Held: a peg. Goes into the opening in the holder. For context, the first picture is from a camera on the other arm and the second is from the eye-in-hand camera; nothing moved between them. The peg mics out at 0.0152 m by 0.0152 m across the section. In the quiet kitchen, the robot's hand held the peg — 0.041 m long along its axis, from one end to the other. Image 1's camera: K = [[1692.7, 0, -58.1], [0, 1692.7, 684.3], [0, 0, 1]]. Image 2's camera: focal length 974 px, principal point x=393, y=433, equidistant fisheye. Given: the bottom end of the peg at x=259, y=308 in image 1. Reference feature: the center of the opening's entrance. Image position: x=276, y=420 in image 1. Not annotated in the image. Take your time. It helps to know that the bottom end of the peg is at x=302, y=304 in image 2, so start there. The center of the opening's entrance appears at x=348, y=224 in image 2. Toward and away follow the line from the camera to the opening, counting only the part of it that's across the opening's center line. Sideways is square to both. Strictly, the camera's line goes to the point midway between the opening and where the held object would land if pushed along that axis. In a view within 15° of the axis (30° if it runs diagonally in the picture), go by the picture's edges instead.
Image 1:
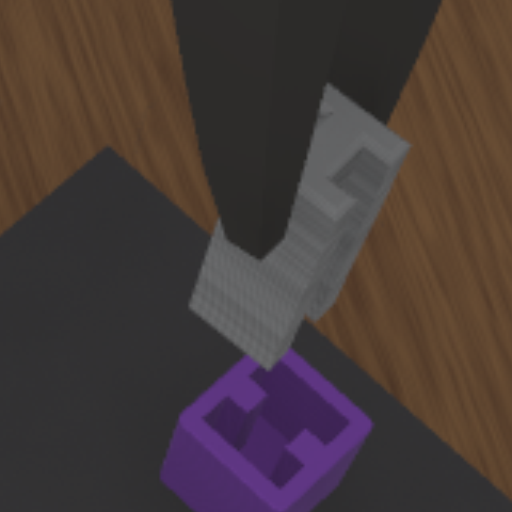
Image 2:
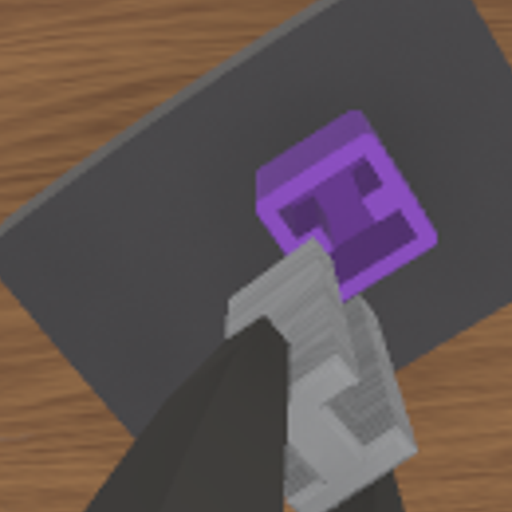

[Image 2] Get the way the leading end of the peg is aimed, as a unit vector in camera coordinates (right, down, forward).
[-0.13, -0.49, 0.86]

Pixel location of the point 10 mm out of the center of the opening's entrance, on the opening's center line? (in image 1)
x=290, y=391

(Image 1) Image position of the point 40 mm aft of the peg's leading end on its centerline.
x=326, y=147

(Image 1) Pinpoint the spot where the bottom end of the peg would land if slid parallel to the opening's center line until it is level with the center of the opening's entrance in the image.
x=232, y=378

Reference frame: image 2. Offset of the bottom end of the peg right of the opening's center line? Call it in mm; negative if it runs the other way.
-9.2

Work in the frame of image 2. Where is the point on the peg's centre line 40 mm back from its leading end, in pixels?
x=321, y=442

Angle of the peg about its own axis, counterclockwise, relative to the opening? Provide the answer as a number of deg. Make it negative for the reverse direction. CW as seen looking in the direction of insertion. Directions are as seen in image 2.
4

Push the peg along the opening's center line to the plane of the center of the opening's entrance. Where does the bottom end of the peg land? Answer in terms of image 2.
x=296, y=255

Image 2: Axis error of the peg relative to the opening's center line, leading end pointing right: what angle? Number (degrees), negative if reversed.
0

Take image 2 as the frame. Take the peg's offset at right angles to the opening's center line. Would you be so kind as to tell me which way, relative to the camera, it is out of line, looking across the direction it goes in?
Away from the camera

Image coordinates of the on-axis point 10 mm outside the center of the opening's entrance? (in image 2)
x=353, y=243

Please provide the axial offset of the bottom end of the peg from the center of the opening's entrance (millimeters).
22.0 mm

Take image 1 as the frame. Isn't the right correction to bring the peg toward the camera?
Yes

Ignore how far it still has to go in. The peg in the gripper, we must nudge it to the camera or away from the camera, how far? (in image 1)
To the camera, 3.9 mm.
